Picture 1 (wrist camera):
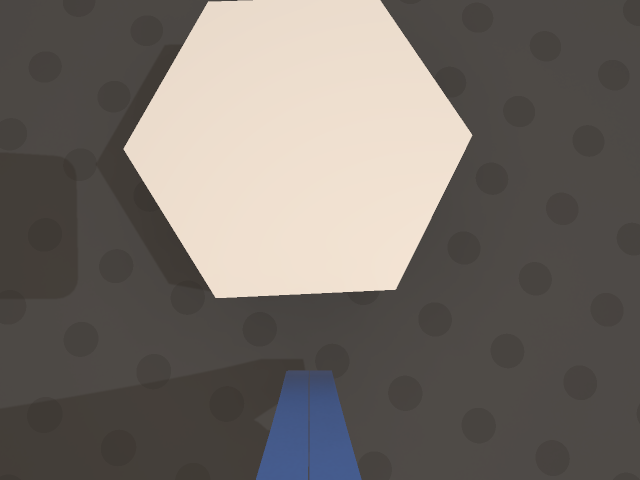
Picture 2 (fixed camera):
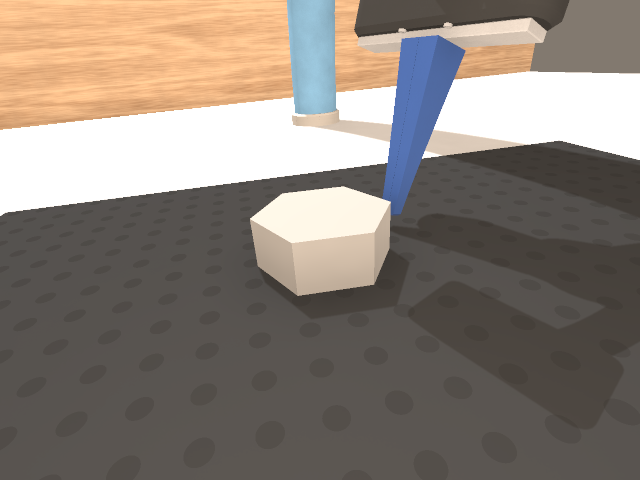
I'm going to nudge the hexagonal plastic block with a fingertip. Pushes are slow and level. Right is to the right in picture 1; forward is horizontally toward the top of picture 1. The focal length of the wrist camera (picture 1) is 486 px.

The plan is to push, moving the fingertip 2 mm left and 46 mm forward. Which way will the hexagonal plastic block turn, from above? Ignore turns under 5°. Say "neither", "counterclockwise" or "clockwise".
neither

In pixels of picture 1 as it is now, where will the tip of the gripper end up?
(302, 214)

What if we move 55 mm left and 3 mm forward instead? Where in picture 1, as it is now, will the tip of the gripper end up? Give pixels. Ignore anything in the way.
(110, 371)
